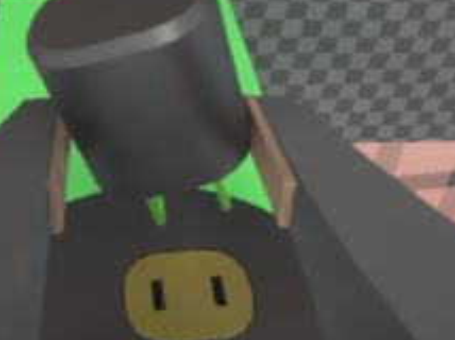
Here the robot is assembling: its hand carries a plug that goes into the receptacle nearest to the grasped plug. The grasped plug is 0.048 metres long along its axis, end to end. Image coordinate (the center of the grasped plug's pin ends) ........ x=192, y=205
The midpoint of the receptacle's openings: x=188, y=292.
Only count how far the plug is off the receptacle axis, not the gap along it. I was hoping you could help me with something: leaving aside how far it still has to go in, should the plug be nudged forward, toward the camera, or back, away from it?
forward
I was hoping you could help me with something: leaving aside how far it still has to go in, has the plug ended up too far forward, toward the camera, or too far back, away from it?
back
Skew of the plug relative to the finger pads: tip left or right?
right
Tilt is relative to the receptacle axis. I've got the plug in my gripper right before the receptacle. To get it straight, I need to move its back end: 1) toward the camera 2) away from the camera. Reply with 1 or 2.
2
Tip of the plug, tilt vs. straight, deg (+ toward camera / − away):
-4°
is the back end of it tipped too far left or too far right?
left
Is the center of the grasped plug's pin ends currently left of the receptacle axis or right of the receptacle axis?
left
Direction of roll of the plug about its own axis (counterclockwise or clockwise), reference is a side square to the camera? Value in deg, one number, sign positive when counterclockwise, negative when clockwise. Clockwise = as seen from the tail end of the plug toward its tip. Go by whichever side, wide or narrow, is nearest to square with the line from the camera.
-11
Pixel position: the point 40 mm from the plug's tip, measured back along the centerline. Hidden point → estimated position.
x=131, y=45
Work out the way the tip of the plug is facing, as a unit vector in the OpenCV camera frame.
[0.28, 0.70, 0.65]
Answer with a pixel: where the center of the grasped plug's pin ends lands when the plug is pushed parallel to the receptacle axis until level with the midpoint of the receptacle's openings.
x=185, y=273
